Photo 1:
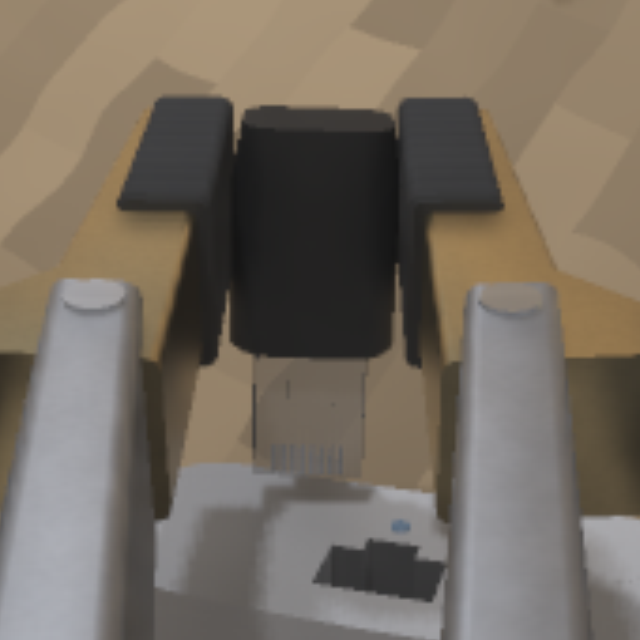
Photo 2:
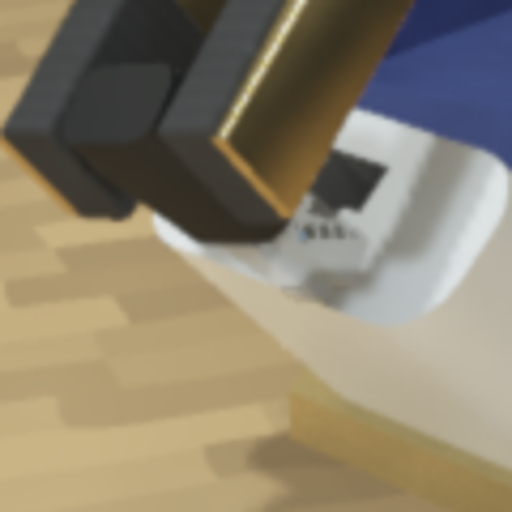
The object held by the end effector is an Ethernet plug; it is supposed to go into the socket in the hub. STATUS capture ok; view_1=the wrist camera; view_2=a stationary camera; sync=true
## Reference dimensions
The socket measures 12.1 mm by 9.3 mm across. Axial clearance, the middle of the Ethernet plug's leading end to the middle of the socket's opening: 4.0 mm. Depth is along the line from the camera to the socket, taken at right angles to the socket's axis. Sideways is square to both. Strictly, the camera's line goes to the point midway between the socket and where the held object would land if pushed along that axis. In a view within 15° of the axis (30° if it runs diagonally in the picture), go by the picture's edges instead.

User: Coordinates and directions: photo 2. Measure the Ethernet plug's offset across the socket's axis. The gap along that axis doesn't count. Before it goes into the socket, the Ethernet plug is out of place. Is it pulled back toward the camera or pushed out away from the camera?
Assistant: Pulled back
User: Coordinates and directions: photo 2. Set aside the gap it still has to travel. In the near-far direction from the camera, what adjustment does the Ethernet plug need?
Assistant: Move it farther from the camera.
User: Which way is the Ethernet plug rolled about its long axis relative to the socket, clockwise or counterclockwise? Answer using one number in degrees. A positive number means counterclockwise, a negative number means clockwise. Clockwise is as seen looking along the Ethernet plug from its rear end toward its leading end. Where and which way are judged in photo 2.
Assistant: 15
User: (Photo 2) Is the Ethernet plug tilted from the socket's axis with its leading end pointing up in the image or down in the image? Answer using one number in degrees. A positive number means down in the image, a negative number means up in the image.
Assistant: -4
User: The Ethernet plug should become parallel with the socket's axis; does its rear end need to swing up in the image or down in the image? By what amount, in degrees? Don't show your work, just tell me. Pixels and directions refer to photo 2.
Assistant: 4° up
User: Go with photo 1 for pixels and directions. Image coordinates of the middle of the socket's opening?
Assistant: (380, 573)
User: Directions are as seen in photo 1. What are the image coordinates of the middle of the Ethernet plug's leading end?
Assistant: (307, 463)
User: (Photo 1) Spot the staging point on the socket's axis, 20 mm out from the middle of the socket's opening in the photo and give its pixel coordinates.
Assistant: (386, 405)
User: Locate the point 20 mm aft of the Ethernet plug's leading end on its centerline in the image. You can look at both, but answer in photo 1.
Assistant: (312, 295)
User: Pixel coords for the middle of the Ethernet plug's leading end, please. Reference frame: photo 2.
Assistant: (327, 264)
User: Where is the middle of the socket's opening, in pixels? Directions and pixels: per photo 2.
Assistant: (345, 179)
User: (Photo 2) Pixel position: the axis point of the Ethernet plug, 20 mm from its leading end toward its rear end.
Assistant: (223, 184)
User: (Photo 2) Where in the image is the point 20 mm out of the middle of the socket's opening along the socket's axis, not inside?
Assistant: (251, 89)
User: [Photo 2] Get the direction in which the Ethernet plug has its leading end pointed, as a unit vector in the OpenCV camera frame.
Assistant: [0.55, 0.50, 0.67]
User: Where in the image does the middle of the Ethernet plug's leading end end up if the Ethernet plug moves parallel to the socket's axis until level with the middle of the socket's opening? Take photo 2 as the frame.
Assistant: (346, 281)
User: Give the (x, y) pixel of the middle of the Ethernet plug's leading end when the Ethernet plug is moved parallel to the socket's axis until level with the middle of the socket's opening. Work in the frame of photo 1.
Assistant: (306, 493)
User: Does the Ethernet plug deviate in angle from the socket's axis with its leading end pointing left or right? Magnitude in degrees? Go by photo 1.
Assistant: 1° left
